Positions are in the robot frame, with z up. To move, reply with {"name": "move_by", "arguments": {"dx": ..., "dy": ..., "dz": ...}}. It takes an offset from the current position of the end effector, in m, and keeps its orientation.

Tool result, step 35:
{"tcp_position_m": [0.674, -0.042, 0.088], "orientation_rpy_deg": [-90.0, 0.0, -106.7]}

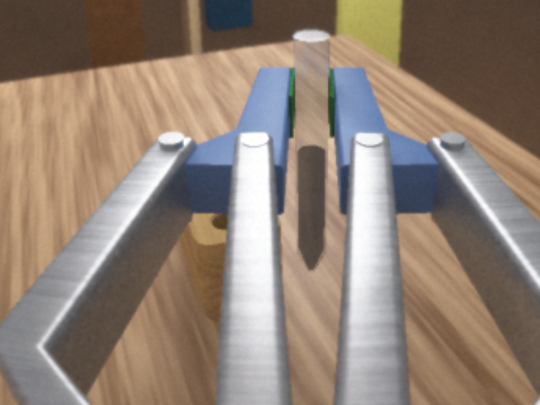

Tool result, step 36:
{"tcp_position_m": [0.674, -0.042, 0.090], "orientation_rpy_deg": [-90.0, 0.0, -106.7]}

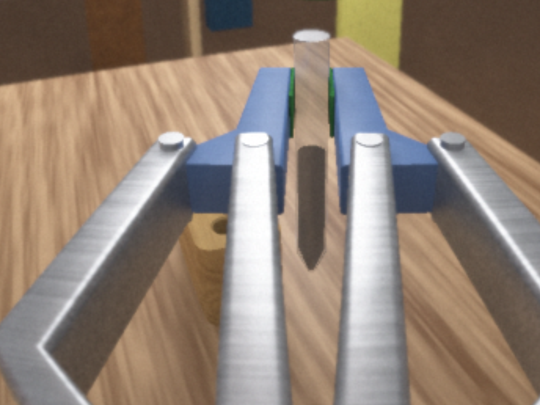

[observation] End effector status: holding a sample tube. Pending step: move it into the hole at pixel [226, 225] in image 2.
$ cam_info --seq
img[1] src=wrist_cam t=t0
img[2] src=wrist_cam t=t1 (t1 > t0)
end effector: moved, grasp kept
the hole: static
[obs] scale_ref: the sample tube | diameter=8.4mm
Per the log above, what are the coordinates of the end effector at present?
[0.674, -0.042, 0.090]
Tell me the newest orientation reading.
[-90.0, 0.0, -106.7]
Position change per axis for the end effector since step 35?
[0.000, 0.000, 0.002]
